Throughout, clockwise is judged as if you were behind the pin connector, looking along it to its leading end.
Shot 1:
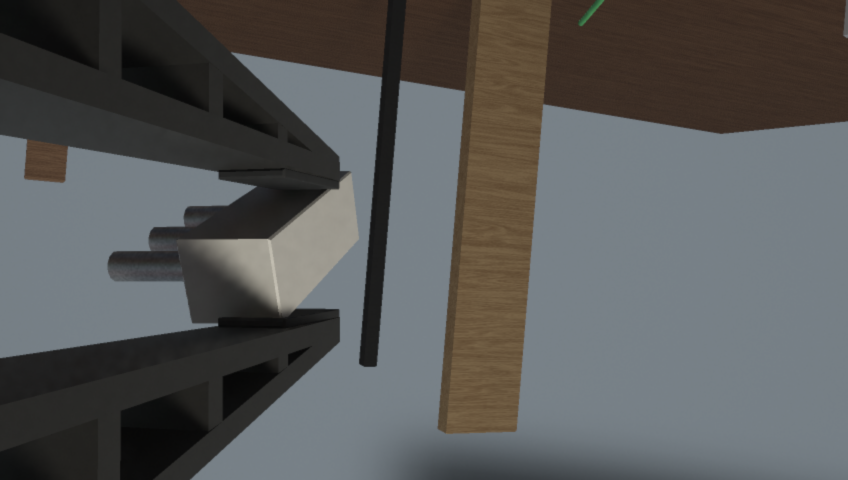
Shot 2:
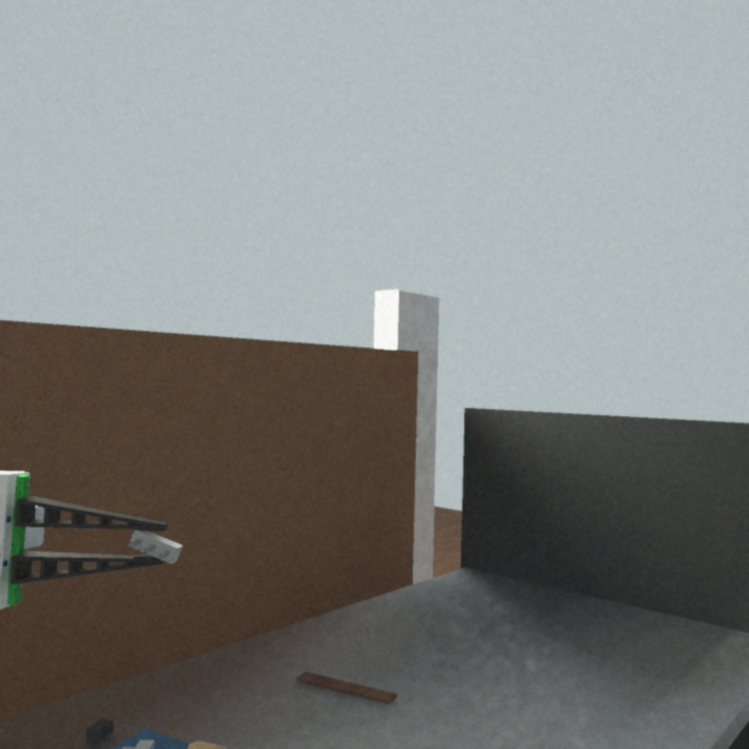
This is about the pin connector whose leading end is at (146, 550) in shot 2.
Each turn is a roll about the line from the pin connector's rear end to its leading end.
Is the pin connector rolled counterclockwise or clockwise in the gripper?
counterclockwise
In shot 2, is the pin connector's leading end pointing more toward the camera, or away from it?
toward
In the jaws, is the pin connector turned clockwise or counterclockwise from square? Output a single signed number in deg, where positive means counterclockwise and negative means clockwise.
20
